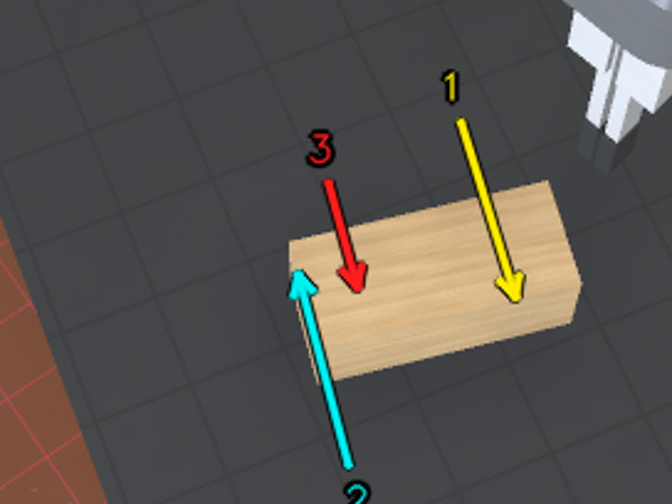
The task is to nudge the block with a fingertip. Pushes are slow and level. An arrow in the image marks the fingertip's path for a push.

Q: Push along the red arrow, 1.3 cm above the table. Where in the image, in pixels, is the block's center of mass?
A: (432, 283)

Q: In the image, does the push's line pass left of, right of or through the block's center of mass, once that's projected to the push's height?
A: Left of it

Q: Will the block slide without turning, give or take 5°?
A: No
